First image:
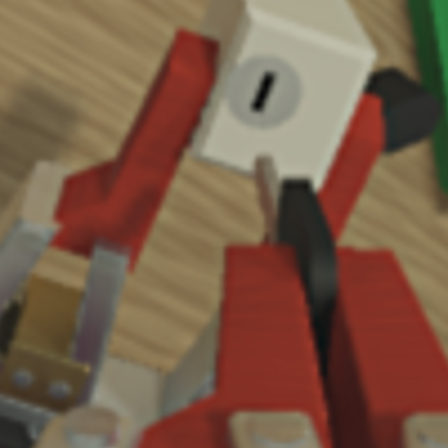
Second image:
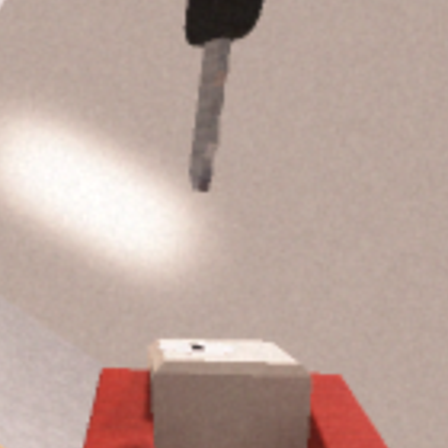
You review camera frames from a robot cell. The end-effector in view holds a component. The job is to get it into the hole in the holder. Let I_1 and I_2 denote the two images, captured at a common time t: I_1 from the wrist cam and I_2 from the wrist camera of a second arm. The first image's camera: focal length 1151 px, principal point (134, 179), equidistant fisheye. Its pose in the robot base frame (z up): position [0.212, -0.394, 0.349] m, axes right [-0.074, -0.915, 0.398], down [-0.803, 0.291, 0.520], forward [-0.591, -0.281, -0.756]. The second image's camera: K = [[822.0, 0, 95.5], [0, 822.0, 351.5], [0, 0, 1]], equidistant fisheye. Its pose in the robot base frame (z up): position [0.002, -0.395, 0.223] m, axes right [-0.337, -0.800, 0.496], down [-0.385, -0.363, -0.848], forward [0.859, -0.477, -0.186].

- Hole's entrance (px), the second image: (197, 347)
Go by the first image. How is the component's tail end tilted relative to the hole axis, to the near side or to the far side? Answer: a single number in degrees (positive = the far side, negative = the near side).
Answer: 5
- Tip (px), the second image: (200, 191)
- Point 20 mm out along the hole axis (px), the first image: (271, 132)
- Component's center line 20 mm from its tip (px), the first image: (280, 231)
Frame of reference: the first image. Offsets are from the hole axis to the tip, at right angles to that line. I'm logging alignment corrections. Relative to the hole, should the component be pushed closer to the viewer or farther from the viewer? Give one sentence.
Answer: It should be pushed closer to the viewer.
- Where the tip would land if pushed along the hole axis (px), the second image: (195, 351)
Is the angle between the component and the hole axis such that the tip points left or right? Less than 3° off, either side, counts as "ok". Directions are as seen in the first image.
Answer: Left
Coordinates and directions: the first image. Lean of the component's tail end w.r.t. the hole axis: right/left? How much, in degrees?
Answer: 4° right
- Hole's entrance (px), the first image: (263, 92)
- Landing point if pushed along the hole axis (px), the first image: (251, 111)
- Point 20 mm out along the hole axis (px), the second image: (201, 224)
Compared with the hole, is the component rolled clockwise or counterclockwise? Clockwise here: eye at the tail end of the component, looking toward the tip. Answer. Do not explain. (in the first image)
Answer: Counterclockwise
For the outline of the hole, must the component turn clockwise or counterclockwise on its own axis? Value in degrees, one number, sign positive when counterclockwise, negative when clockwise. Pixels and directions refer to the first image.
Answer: -18
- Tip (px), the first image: (260, 166)
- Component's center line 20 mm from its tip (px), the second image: (215, 66)
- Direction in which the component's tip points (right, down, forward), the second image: [-0.12, 0.98, 0.18]
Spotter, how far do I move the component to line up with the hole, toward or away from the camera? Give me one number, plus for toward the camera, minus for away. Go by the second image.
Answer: -3.9 mm
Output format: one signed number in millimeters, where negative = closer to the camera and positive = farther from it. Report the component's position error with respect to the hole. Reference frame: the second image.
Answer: -3.9
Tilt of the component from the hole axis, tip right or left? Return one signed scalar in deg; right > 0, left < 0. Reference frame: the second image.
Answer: -6
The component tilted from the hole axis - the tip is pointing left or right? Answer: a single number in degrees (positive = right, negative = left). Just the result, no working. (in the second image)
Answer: -6
